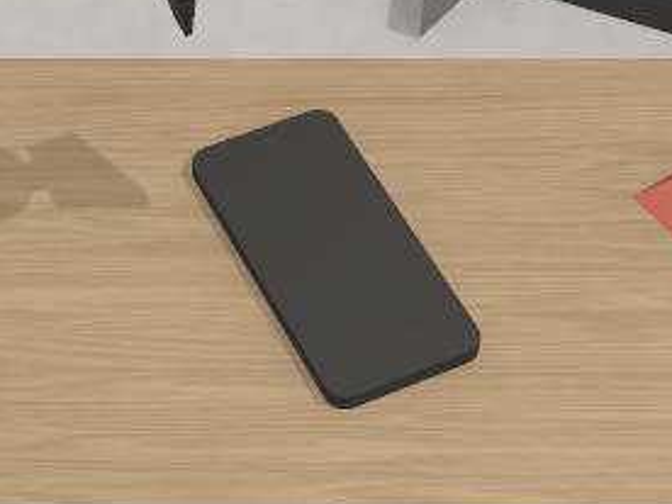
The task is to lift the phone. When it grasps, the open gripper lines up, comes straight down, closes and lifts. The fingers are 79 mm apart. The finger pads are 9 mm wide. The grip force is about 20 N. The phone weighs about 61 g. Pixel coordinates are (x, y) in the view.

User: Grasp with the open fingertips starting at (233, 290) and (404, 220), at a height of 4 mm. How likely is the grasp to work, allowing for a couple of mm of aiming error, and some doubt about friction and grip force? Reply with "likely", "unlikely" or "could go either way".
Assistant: could go either way
